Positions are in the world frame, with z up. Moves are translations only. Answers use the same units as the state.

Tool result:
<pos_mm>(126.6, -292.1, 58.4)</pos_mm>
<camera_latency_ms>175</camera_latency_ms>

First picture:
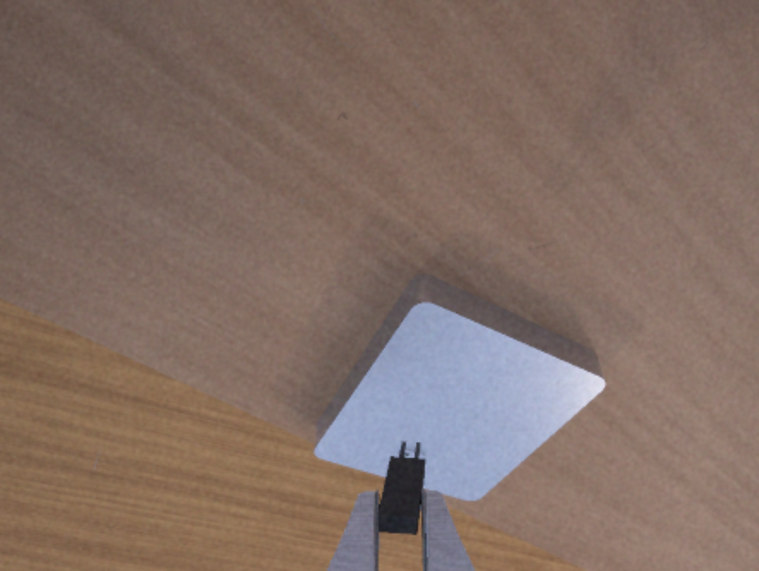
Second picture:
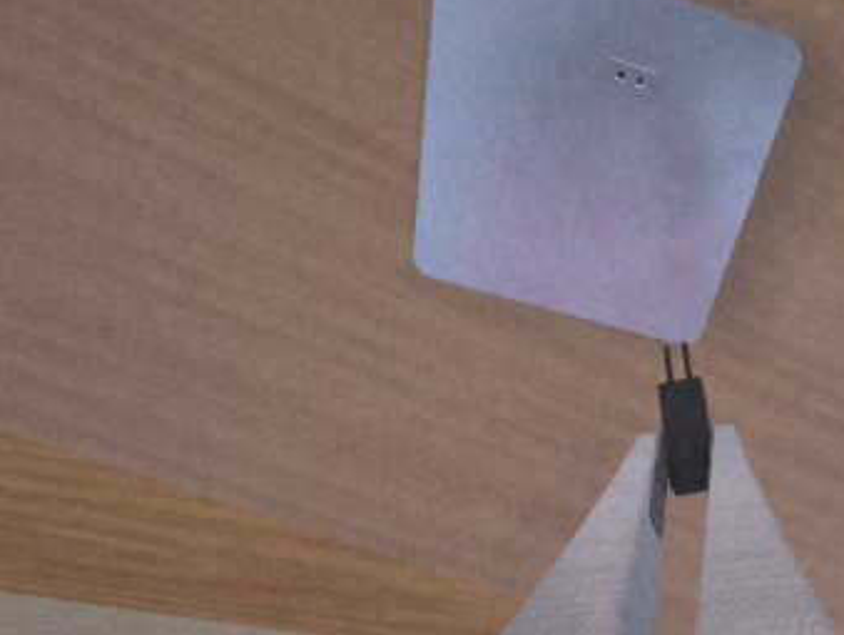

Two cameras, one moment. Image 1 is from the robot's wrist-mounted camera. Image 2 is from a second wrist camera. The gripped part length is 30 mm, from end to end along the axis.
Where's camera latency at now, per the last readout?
175 ms
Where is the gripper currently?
(126.6, -292.1, 58.4)
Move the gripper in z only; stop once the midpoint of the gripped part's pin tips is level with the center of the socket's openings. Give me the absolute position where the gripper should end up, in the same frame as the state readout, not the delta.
(126.6, -292.1, 32.2)
